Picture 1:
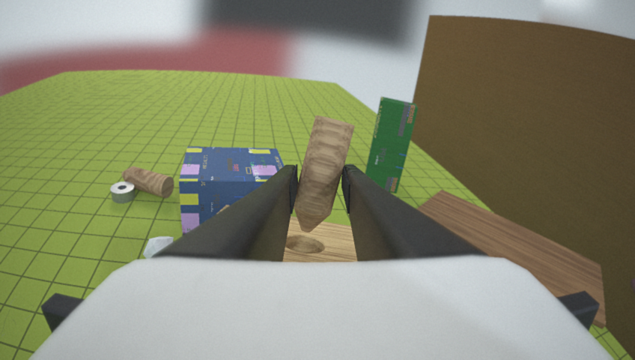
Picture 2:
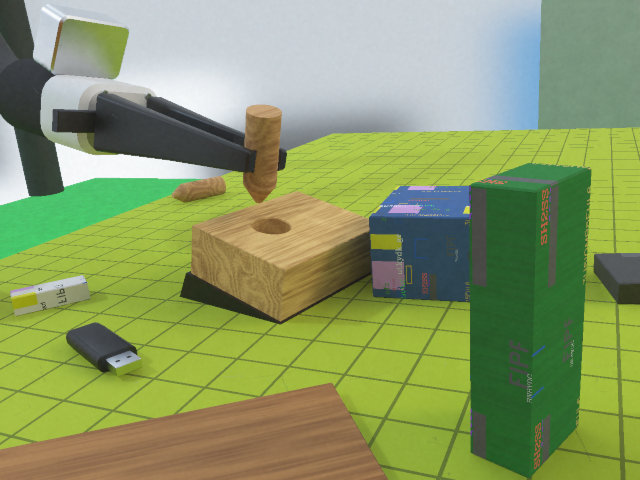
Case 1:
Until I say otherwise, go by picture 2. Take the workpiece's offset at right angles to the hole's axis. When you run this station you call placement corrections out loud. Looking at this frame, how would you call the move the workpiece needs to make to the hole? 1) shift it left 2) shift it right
2
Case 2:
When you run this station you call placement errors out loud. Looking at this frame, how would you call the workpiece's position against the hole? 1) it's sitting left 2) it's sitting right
1
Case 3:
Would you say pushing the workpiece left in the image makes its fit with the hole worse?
Yes
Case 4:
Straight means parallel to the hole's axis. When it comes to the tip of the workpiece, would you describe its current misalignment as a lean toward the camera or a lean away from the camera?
Away
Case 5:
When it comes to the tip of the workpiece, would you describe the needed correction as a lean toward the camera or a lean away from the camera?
Toward
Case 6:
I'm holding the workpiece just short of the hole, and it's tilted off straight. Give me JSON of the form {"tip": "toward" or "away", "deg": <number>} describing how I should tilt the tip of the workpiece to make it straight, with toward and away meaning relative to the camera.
{"tip": "toward", "deg": 7}
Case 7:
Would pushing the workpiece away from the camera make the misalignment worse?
Yes
